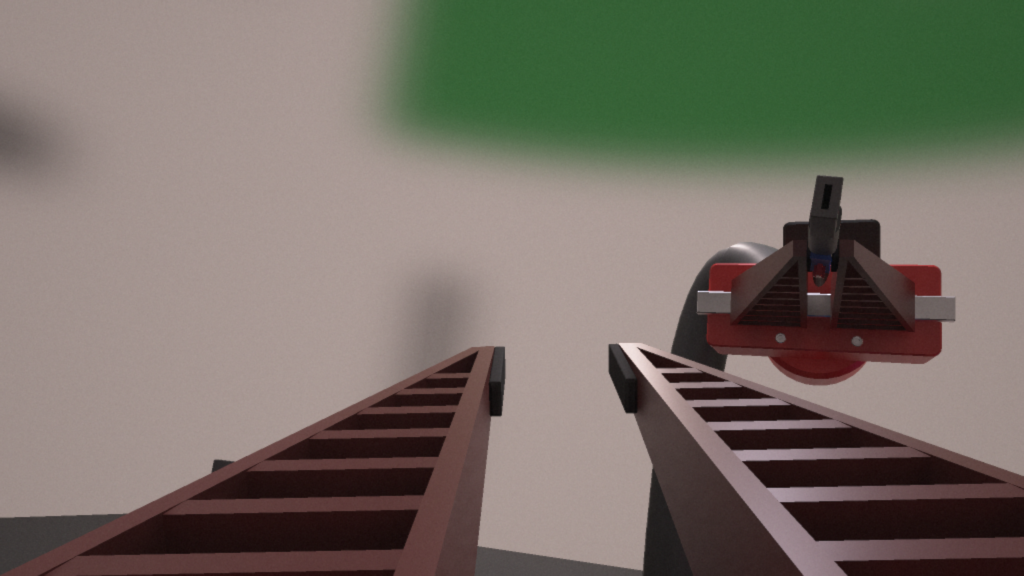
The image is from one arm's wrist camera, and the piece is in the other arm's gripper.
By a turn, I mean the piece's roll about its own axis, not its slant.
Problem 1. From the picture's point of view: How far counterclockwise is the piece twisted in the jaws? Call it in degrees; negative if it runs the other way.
-8

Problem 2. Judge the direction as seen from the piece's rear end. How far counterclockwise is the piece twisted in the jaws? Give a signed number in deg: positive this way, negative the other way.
8
